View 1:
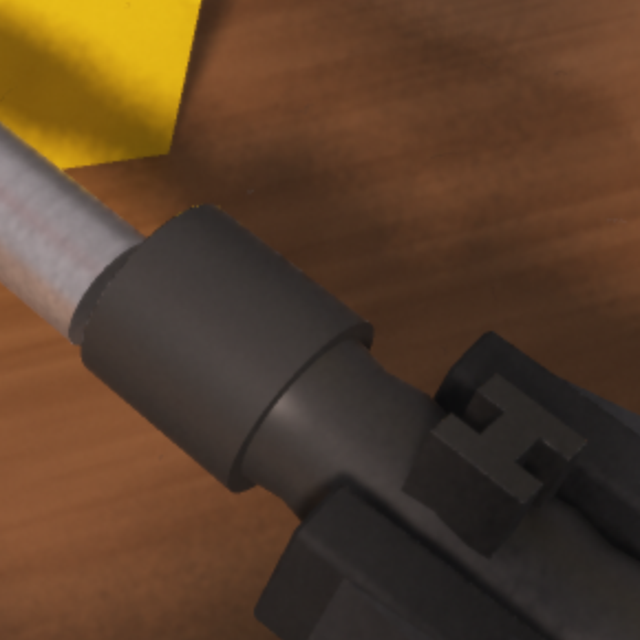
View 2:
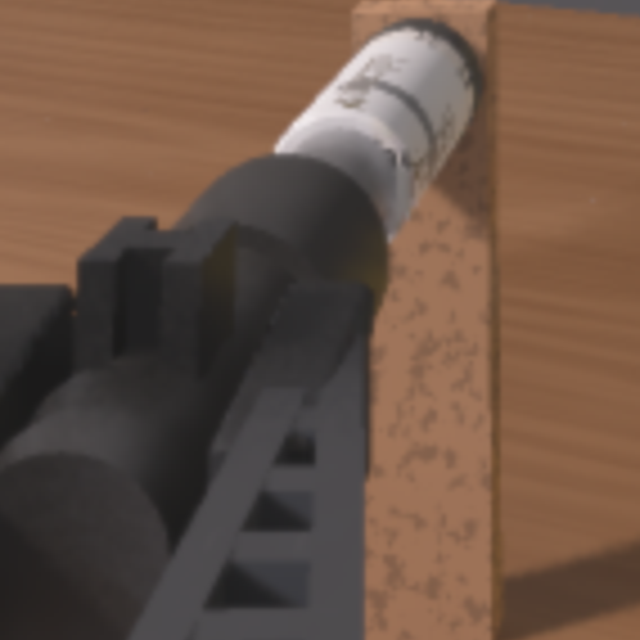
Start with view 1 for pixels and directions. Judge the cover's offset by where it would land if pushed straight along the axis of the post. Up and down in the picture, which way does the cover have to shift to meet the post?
Down
